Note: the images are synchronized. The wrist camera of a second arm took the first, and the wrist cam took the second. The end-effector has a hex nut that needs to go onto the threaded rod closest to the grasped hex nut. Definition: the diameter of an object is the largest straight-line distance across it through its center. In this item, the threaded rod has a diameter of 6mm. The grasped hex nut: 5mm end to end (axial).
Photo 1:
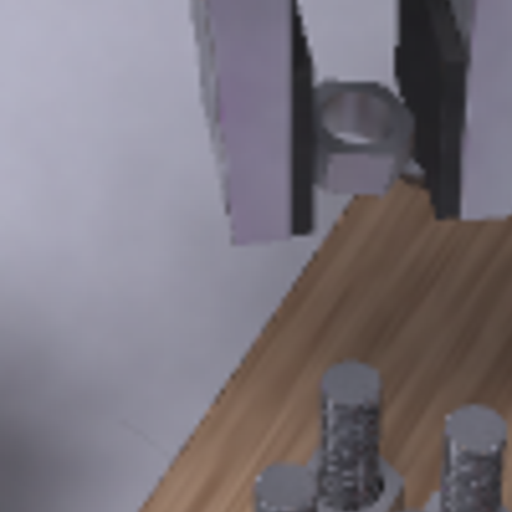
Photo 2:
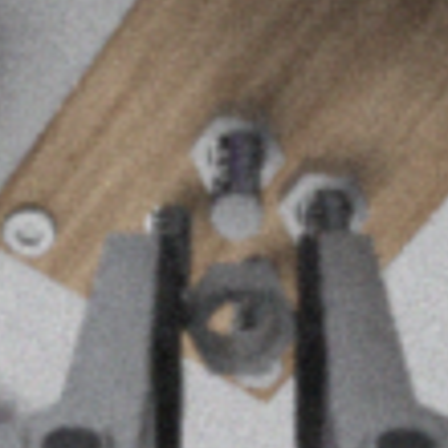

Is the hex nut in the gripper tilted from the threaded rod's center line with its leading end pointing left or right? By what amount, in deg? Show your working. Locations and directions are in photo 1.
Leading end at (348, 159)
10 mm back along its center line: (367, 75)
If it were straight, that would be at (351, 75)
The difference has a component of 16.5 px right
At about 11.53 px/mm, that's 16.5 / 11.53 = 1.4 mm
Its rear end leans asin(1.4 / 10) = 8° that way, so its leading end points left
Answer: Left, 8°
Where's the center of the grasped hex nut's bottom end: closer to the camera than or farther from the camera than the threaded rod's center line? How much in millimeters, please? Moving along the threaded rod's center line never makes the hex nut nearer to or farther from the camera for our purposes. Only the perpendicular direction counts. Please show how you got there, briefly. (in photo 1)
Photo 1: leading end at (348, 159), threaded rod at (351, 382)
Photo 2: leading end at (235, 304), threaded rod at (236, 218)
Let g be the gap along the axis, d the offset away from photo 1's camera, and s the offset to the right in photo 1
s ≈ -0.8 mm
In photo 1 it looks 19.9 mm out along the axis: 0.67 g + 0.74 d = 19.9
In photo 2 it looks 8.3 mm out along the axis: 0.48 g - 0.86 d + 0.17 s = 8.3
Solving: g = 25.1 mm, d = 4.2 mm
Answer: Farther, 4.2 mm
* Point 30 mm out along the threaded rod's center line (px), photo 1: (358, 150)
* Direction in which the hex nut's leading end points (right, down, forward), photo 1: [-0.10, 0.72, 0.69]
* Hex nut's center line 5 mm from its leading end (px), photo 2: (243, 331)
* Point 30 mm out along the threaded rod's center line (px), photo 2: (235, 367)
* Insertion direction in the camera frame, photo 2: [0.00, -0.56, 0.83]
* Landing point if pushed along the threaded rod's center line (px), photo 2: (236, 184)
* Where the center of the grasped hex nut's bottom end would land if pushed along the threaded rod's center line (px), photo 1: (343, 350)
